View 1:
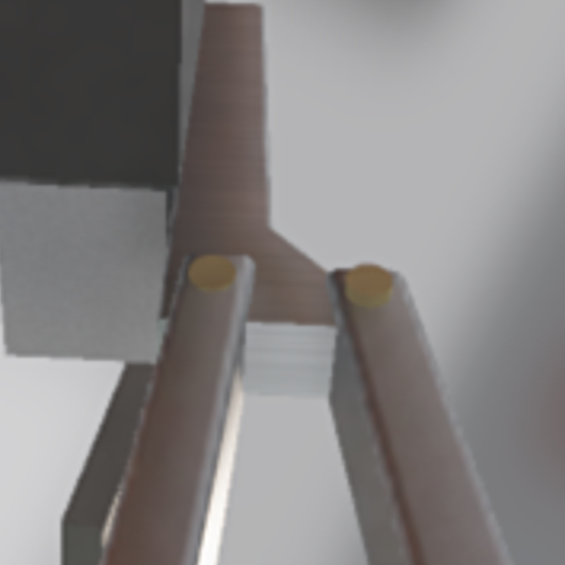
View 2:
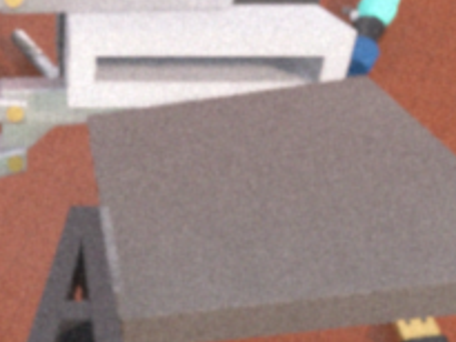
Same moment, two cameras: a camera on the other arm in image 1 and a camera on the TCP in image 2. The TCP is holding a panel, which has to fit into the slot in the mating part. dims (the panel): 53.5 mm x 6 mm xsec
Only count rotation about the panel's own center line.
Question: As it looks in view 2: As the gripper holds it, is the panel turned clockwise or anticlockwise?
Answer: Anticlockwise
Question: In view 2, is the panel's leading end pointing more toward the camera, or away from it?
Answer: Away
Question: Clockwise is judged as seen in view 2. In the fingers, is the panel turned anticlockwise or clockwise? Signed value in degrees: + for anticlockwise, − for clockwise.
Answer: 9
